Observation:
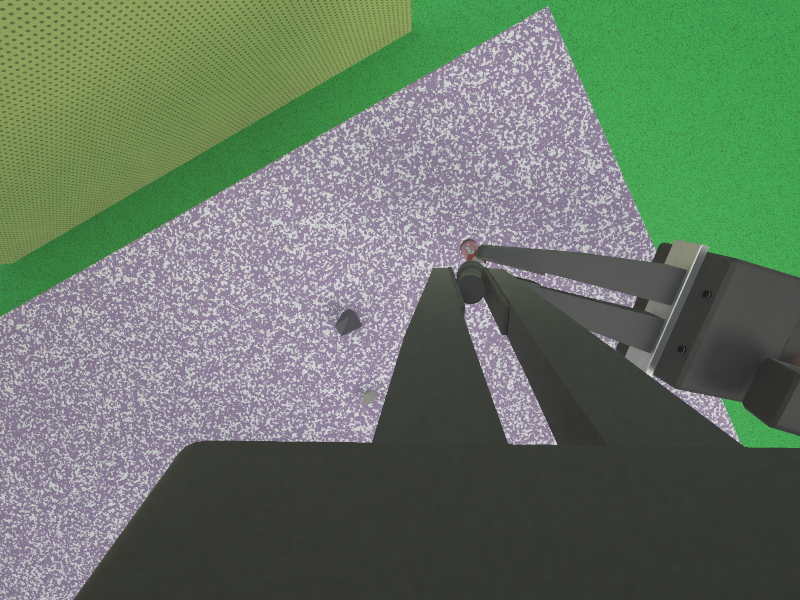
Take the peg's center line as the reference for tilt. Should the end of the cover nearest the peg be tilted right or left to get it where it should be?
left

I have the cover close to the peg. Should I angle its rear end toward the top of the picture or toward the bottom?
Bottom

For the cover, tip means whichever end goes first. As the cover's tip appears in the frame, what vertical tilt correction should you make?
Tip tilted up

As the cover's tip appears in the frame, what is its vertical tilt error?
Tip tilted down

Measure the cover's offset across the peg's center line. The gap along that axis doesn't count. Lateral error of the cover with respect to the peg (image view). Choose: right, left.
Left

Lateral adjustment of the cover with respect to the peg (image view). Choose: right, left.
Right
